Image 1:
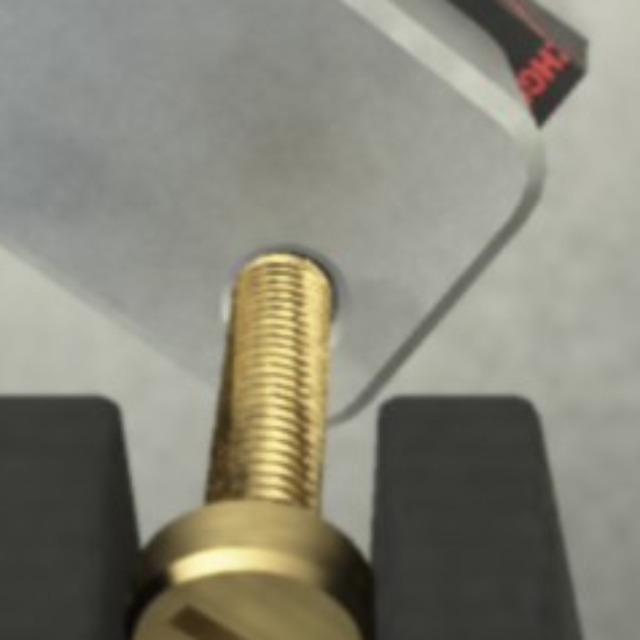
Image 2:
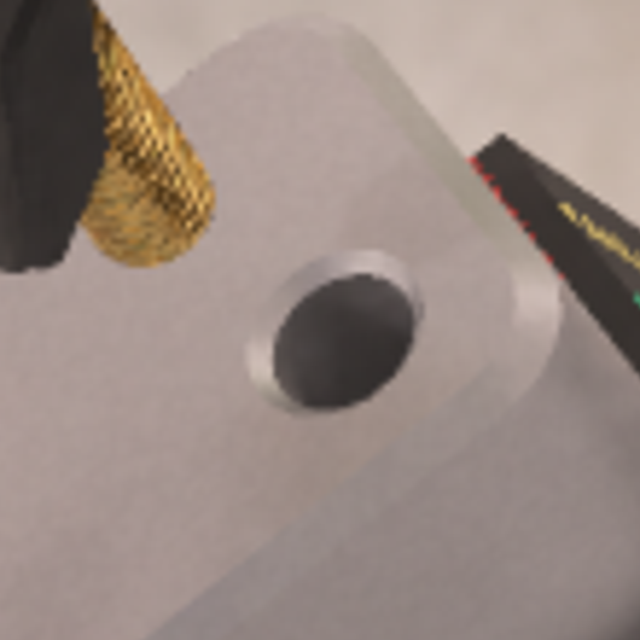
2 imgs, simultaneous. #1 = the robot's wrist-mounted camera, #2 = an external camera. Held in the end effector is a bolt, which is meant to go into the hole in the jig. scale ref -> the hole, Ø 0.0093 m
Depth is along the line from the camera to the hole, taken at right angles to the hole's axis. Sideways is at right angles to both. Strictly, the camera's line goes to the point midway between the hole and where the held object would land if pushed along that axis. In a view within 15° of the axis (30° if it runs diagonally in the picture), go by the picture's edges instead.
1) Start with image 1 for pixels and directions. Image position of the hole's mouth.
x=286, y=305
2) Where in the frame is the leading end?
x=282, y=295
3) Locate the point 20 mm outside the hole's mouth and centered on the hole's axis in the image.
x=283, y=402
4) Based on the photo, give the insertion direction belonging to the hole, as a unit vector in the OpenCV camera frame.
[0.00, -0.48, 0.87]
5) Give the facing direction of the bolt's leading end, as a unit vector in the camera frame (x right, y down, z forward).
[0.03, -0.62, 0.79]
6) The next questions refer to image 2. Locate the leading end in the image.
x=153, y=210
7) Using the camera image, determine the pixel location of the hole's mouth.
x=335, y=332
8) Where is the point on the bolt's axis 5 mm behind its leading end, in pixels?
x=125, y=170
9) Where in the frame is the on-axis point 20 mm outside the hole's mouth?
x=186, y=155
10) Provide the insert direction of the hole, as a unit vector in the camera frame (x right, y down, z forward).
[0.45, 0.54, 0.71]
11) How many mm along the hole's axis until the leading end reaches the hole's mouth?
12.9 mm
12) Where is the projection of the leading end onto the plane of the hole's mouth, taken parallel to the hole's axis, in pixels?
x=249, y=323
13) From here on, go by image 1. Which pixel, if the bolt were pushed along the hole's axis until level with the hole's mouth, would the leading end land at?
x=284, y=240
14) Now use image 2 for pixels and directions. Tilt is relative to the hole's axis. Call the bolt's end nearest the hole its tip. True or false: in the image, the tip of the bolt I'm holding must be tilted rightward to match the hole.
True
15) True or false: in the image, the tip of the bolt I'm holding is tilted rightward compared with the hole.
False
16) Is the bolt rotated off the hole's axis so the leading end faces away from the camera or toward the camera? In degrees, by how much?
away, 9°
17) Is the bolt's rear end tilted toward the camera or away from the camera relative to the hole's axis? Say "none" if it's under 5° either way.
toward
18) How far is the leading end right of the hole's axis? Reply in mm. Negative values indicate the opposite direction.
-3.5
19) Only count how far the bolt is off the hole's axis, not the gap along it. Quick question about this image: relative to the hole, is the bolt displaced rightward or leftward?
It's displaced leftward.
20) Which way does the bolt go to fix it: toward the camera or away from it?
Toward the camera, 4.9 mm.
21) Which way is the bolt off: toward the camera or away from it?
Away from the camera, 4.9 mm.
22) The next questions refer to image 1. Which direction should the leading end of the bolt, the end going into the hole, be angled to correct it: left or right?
left
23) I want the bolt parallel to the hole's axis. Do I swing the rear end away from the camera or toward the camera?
toward
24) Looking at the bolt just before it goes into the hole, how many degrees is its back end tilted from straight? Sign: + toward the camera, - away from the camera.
-9°
